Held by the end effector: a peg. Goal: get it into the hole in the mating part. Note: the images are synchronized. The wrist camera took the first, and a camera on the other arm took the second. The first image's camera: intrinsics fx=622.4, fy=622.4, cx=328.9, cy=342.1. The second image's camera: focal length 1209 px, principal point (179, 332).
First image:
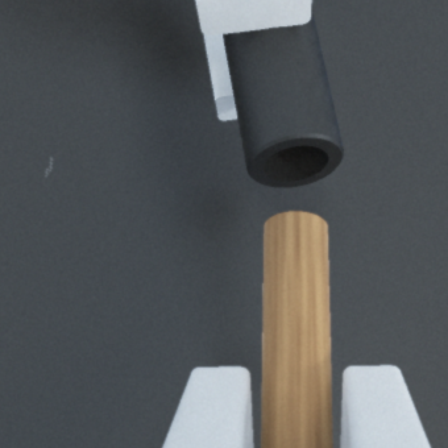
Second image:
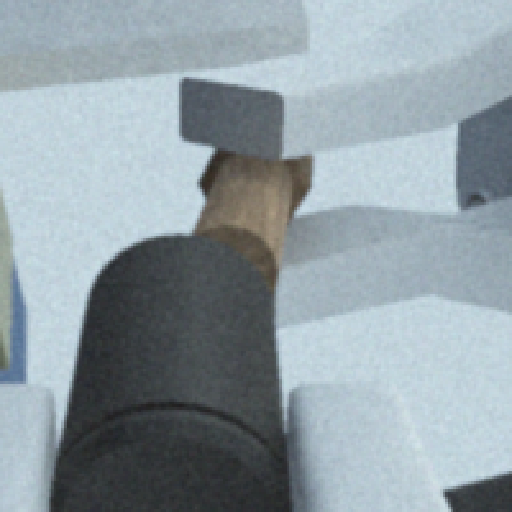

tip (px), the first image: (295, 228)
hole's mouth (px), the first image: (296, 164)
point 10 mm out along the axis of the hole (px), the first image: (308, 224)
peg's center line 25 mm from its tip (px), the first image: (296, 401)
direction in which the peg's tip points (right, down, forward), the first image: [-0.02, -0.94, 0.33]
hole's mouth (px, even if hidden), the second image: (179, 317)
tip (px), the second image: (228, 274)
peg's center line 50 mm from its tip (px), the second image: (261, 161)
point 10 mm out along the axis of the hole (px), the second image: (182, 261)
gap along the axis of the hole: 12.0 mm
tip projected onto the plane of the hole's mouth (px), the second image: (230, 342)
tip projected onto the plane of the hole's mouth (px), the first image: (280, 152)
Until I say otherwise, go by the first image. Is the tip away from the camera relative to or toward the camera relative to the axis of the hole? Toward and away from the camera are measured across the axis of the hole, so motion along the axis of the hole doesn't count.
toward
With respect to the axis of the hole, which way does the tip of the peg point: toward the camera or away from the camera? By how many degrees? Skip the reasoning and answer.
away, 7°
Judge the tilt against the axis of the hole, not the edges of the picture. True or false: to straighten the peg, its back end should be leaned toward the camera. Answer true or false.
false
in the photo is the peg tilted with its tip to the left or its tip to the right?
right
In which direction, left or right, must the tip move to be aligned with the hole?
right
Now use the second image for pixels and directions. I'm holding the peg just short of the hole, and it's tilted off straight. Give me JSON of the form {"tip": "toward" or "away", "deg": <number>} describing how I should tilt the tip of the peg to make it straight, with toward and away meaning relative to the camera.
{"tip": "away", "deg": 10}
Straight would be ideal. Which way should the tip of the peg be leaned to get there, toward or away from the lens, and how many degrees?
Away from the lens, 10°
